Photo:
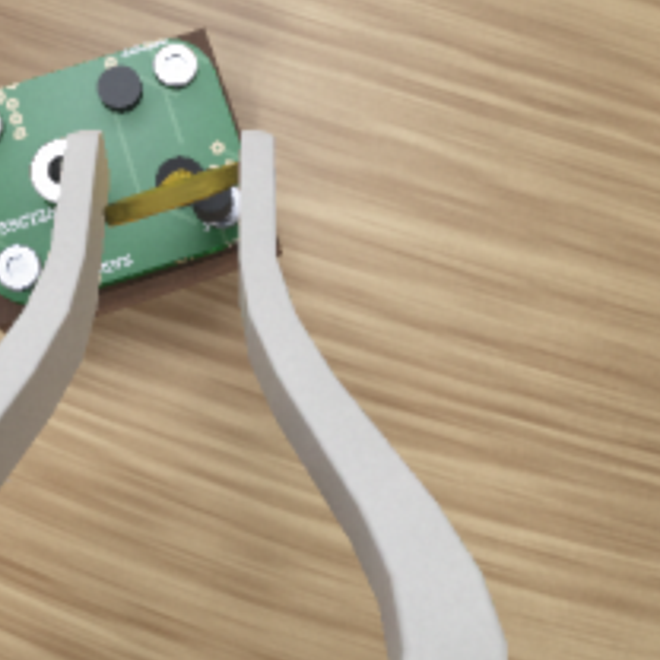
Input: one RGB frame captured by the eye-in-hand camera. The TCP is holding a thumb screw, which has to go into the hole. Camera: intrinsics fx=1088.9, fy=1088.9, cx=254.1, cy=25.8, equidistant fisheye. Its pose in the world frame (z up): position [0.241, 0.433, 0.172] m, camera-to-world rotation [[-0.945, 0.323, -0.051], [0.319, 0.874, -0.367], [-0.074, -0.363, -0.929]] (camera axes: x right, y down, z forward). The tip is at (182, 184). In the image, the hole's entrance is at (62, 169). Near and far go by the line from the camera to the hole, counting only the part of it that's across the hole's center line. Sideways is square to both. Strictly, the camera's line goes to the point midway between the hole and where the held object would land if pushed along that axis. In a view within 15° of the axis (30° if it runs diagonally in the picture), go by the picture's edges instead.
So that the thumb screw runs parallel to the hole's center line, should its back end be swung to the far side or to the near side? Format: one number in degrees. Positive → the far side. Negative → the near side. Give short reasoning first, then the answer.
Tip at (182, 184)
20 mm back along its center line: (170, 197)
If it were straight, that would be at (171, 140)
The difference has a component of 48.7 px to the near side
At about 8.4 px/mm, that's 48.7 / 8.4 = 5.8 mm
Its back end leans asin(5.8 / 20) = 17° that way, so its tip points to the far side
Answer: 17
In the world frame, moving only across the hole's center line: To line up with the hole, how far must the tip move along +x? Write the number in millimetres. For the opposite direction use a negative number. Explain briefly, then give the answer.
Move right ≈ -14.1 mm, along [-0.99, -0.12, -0.08]
Move to the far side ≈ 10.2 mm, along [0.12, -0.99, 0.01]
x: -14.1 × -0.99 + 10.2 × 0.12 = 15.2 mm
Answer: 15.2
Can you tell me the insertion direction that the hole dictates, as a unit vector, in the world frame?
[0.08, 0.00, -1.00]
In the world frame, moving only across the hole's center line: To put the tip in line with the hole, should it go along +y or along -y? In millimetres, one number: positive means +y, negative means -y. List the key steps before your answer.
Move right ≈ -14.1 mm, along [-0.99, -0.12, -0.08]
Move to the far side ≈ 10.2 mm, along [0.12, -0.99, 0.01]
y: -14.1 × -0.12 + 10.2 × -0.99 = -8.4 mm
Answer: -8.4
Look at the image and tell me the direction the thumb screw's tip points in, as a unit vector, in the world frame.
[-0.04, -0.31, -0.95]
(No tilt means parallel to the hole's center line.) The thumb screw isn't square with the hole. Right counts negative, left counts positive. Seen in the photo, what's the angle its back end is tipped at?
8°
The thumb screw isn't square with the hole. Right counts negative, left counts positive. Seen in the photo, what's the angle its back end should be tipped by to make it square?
-8°
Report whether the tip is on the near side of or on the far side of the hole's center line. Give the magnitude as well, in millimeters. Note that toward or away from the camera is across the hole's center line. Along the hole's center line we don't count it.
Near side, 10.2 mm
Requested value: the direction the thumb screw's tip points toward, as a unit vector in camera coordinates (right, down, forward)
[0.01, 0.07, 1.00]
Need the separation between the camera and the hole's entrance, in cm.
15.2 cm
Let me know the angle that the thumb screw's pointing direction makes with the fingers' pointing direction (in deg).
49 degrees
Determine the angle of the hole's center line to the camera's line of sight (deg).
18 degrees
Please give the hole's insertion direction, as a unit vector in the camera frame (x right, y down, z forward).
[0.00, 0.39, 0.92]
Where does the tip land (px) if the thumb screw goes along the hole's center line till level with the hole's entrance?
(185, 193)
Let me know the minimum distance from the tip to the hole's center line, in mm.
17.4 mm
